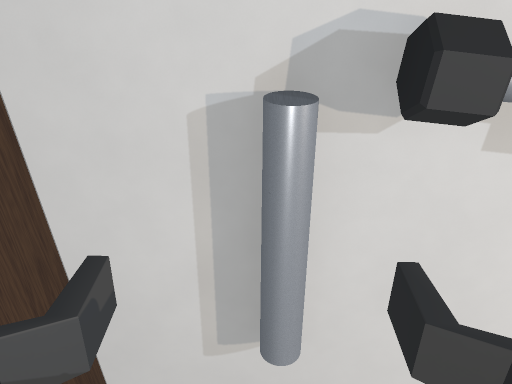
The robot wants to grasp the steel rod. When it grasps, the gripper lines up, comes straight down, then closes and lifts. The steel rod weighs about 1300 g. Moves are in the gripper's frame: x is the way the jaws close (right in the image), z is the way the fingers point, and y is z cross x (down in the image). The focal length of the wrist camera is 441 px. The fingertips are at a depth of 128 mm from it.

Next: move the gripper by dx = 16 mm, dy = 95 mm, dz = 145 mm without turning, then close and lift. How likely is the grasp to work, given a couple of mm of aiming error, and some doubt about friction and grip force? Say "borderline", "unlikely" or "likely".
borderline

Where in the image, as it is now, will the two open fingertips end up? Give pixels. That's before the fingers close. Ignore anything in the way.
[217, 254] and [335, 256]

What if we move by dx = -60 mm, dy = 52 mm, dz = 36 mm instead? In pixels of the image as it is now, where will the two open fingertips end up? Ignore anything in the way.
[11, 321] and [205, 324]

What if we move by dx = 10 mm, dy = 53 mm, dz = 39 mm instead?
[180, 321] and [370, 325]

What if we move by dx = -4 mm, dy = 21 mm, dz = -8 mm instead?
[100, 356] and [374, 362]

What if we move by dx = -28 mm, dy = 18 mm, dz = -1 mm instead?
[28, 327] and [291, 333]

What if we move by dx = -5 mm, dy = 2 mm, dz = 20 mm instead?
[114, 247] and [359, 252]

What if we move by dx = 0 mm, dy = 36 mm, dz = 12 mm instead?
[136, 340] and [365, 345]

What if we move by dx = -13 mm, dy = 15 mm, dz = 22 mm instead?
[99, 274] and [331, 279]
